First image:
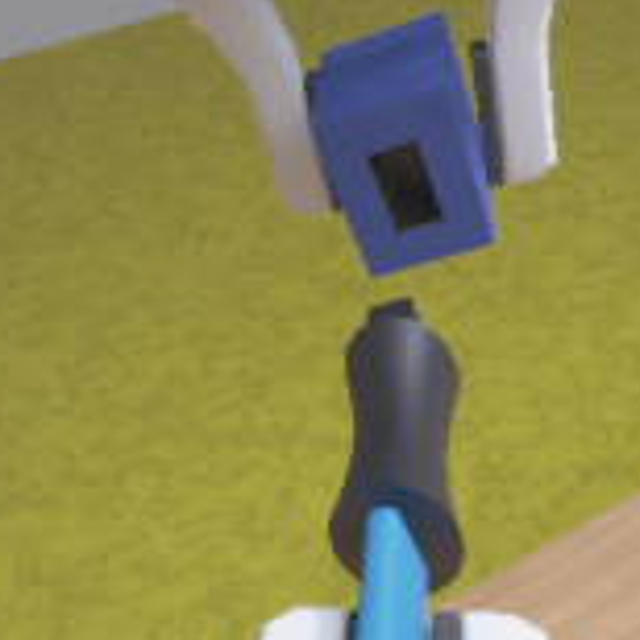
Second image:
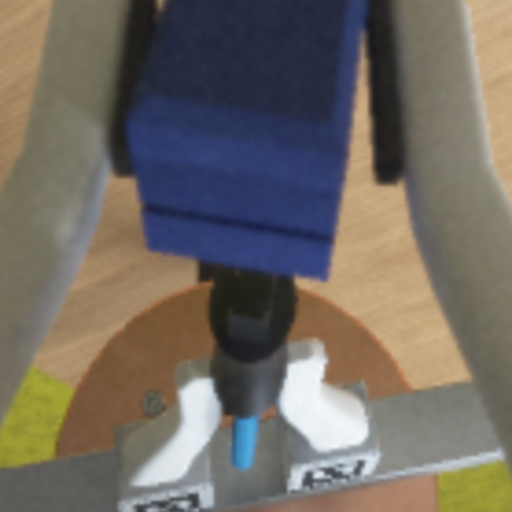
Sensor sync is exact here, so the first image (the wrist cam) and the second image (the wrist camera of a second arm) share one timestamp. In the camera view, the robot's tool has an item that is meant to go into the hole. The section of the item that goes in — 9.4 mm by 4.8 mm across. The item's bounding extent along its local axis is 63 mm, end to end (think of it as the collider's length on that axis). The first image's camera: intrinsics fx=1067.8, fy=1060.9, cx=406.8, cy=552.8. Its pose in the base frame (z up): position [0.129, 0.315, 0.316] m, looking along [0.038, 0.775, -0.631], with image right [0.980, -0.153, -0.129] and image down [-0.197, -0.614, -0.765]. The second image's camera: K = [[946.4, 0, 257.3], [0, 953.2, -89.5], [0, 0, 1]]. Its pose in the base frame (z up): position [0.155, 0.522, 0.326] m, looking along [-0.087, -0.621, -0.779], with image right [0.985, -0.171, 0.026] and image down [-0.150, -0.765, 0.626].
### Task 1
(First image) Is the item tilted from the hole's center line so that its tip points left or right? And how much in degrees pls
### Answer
0°

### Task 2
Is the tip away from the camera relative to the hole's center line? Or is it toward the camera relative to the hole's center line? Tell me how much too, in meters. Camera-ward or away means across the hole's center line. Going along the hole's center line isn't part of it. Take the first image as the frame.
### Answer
0.0002 m away

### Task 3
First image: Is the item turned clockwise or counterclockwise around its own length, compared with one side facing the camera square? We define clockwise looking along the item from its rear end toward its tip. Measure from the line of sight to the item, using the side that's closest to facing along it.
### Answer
counterclockwise

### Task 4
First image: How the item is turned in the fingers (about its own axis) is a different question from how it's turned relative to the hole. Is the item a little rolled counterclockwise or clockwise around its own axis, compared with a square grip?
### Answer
counterclockwise
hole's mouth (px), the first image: [405, 189]
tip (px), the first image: [404, 335]
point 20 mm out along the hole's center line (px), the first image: [403, 279]
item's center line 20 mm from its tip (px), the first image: [399, 465]
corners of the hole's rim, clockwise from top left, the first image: [368, 158], [415, 143], [441, 219], [397, 232]
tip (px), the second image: [254, 280]
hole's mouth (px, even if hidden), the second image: [256, 160]
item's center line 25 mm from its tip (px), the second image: [250, 351]
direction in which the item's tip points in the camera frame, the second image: [0.02, -0.68, -0.73]
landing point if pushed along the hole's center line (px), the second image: [257, 158]
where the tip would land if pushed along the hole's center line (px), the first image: [407, 191]
